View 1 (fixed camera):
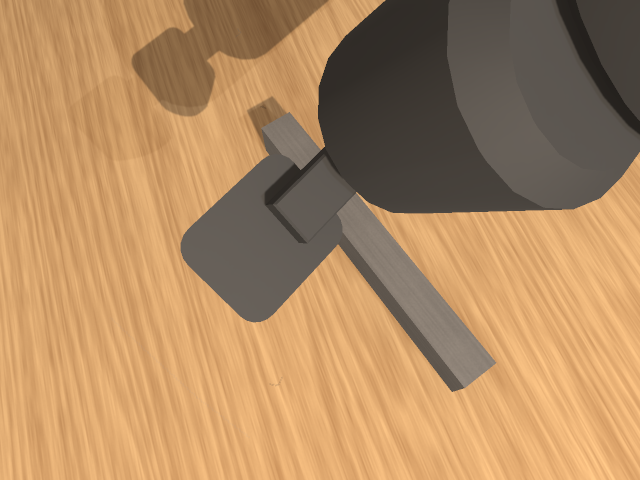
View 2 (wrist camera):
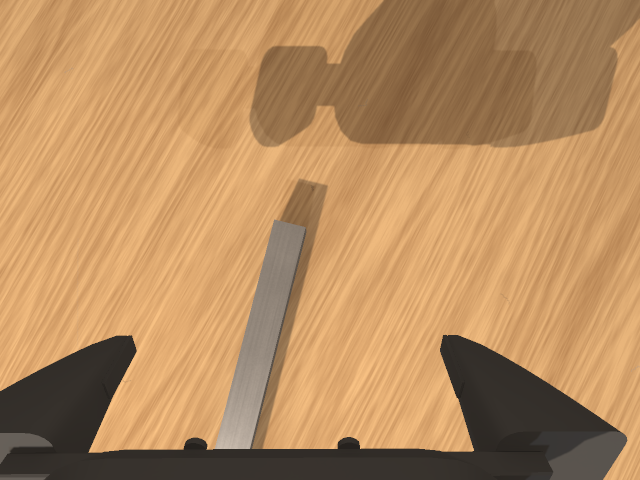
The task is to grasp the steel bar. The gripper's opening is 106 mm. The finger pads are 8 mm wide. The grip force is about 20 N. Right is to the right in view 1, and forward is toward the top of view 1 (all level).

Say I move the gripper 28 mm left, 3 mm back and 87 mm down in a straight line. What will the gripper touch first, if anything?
The table
